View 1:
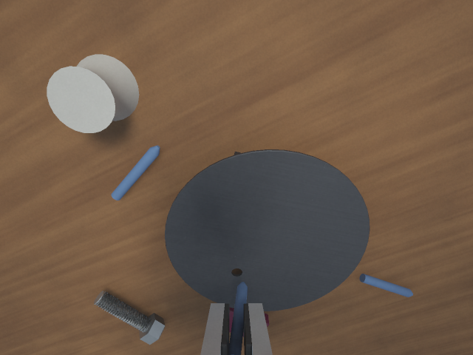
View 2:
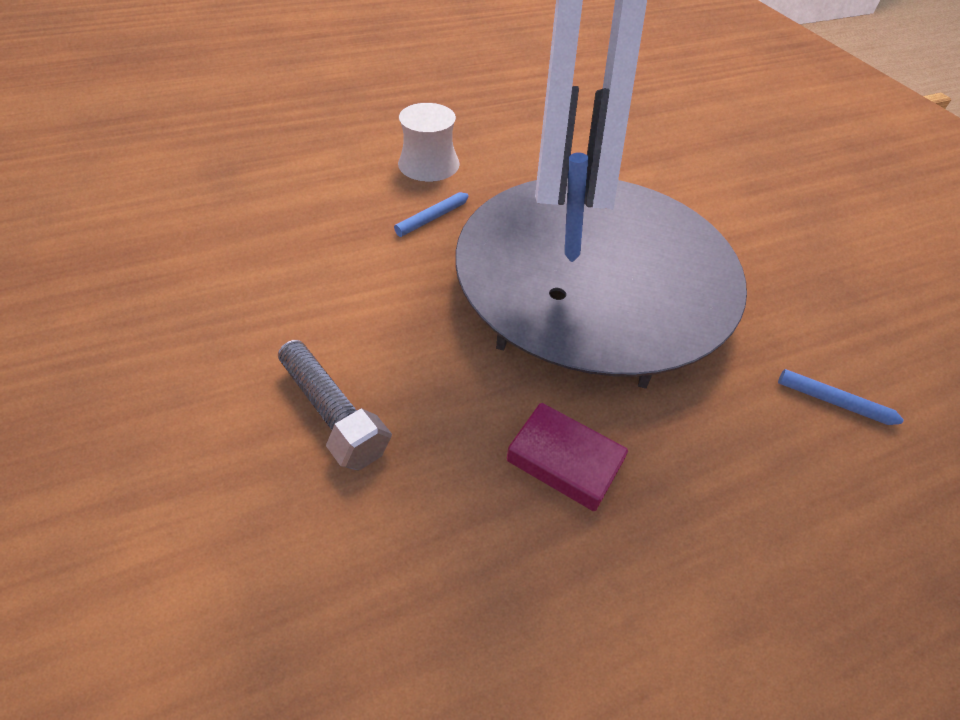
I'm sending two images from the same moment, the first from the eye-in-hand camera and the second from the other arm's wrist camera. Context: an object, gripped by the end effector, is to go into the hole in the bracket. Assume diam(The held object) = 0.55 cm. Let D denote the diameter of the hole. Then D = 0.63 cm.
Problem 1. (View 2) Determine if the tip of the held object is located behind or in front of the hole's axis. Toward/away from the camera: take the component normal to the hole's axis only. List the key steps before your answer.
View 2: leading end at (572, 260), hole at (557, 293)
View 1: leading end at (243, 282), hole at (236, 272)
Let g be the gap along the axis, d the offset away from view 2's camera, and s the offset to the right in view 2
s ≈ 2.5 mm
In view 2 it looks 12.3 mm out along the axis: 0.72 g + 0.69 d - 0.01 s = 12.3
In view 1 it looks 5.2 mm out along the axis: 0.72 g - 0.68 d + 0.11 s = 5.2
Solving: g = 11.9 mm, d = 5.4 mm
=> behind
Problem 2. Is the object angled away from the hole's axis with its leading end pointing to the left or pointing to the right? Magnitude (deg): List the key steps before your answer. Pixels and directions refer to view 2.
Leading end at (572, 260)
30 mm back along its center line: (576, 185)
If it were straight, that would be at (588, 185)
The difference has a component of 11.3 px to the left
At about 3.28 px/mm, that's 11.3 / 3.28 = 3.4 mm
Its rear end leans asin(3.4 / 30) = 7° that way, so its leading end points to the right
=> 7° right
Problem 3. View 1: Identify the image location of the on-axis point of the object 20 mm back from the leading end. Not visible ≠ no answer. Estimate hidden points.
(239, 316)
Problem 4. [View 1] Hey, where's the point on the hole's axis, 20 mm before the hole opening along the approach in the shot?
(236, 302)
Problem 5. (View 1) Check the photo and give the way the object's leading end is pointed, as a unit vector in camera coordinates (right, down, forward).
[0.12, -0.46, 0.88]
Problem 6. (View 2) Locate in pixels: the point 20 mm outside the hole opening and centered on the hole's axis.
(566, 250)
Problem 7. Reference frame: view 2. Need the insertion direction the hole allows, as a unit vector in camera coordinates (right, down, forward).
[-0.04, 0.63, 0.78]
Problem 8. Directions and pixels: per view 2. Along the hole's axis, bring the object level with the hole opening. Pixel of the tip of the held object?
(566, 285)
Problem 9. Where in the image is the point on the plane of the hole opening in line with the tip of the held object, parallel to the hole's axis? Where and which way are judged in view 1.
(242, 266)
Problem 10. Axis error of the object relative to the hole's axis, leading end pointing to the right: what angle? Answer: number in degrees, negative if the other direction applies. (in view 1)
7
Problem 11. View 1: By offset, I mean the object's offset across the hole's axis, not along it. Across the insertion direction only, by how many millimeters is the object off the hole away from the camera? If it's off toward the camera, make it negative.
-4.8 mm
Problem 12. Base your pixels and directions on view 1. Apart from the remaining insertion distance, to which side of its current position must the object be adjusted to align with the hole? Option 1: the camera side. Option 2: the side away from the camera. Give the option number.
2
